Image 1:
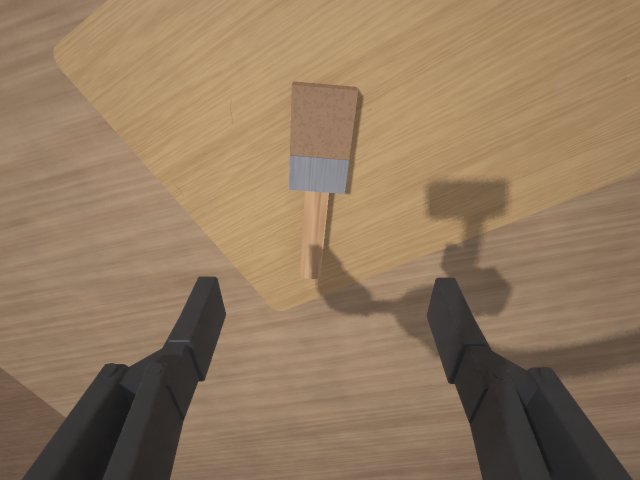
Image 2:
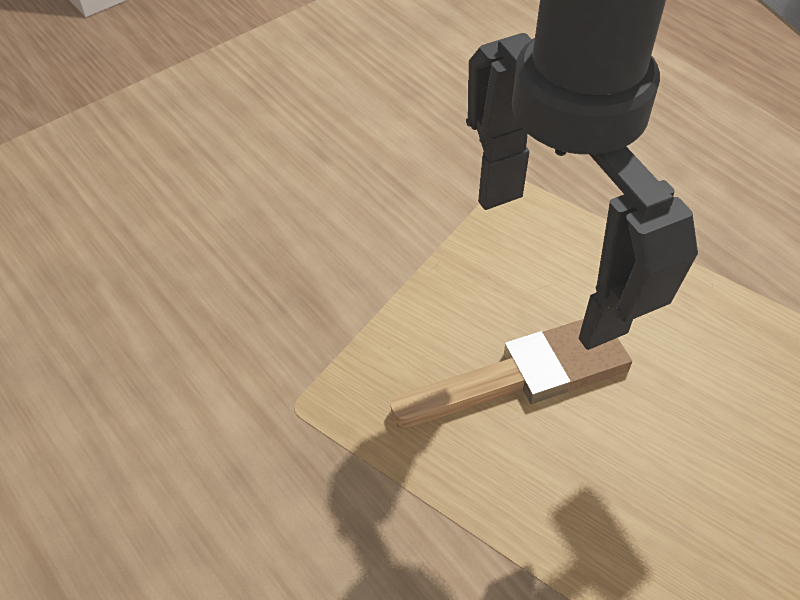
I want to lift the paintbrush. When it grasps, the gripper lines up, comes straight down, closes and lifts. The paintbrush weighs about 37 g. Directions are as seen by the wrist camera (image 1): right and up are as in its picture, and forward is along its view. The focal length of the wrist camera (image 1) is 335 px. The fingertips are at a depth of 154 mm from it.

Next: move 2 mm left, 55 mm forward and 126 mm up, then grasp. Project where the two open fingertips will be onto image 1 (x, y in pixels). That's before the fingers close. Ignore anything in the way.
[244, 81] and [398, 80]

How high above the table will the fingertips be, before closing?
7 mm

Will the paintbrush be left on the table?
No.

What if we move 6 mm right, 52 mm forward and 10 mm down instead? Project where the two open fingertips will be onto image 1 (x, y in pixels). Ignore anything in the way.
[256, 298] and [411, 299]

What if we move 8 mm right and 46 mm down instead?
[240, 395] and [448, 397]

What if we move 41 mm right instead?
[311, 296] and [520, 297]

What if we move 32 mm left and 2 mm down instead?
[153, 300] and [360, 302]
